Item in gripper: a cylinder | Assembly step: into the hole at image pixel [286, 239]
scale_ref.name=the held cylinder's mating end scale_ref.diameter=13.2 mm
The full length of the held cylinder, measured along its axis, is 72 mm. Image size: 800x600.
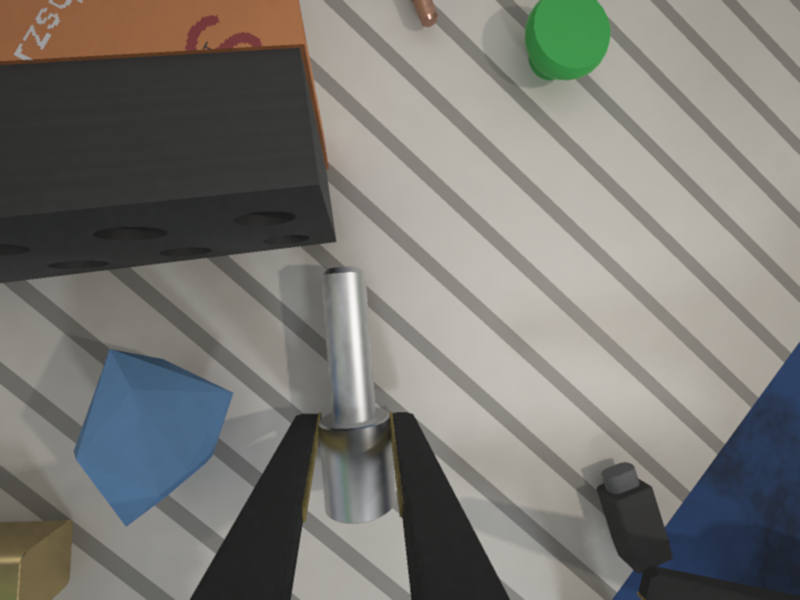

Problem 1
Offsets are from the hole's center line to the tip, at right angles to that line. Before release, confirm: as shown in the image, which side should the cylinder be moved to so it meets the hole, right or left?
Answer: Left
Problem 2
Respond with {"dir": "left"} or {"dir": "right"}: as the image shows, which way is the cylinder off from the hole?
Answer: {"dir": "right"}
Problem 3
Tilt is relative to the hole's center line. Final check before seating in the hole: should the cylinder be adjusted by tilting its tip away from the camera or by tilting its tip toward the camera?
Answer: It should be adjusted by tilting its tip 2.0° away from the camera.
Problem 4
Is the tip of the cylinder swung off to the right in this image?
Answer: Yes.
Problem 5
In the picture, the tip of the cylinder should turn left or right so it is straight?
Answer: left
